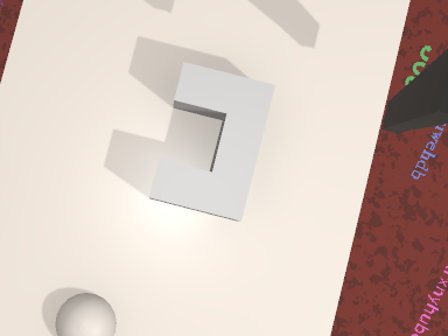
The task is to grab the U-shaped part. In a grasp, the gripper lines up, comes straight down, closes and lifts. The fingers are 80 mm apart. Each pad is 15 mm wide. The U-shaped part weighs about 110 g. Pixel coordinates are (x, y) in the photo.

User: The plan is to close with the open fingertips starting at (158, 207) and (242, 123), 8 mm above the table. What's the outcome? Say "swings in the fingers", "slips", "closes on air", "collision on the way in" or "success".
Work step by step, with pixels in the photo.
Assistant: Way in: a finger hits the U-shaped part at (240, 109).
Answer: collision on the way in
